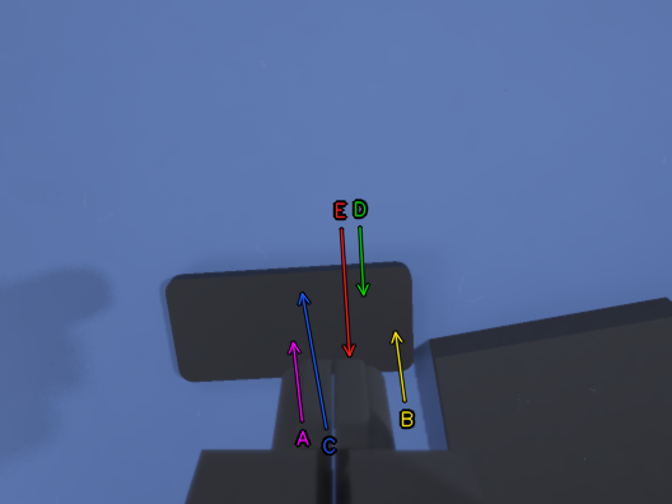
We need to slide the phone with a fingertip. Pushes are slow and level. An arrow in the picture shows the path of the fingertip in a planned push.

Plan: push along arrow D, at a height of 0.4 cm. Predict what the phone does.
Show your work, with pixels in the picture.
The push goes from (360, 227) to (363, 294).
In the picture, it goes mostly down.
The center of mass is at (292, 323).
The push's line passes right of the center of mass.
Pushing down, right of the center of mass, turns it clockwise.
Answer: It slides, and turns clockwise by about 15° (seen from above).
